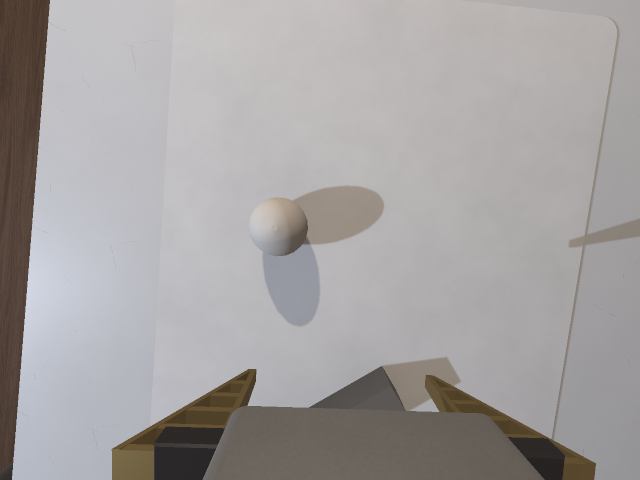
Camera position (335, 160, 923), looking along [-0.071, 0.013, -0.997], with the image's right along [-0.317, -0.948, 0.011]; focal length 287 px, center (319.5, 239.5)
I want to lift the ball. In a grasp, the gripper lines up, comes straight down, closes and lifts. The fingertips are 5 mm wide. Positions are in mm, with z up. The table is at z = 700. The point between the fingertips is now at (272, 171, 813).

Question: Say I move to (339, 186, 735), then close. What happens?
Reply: It slips out of the fingers as they lift.

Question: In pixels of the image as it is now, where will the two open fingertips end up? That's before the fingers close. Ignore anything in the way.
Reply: (225, 223) and (328, 227)
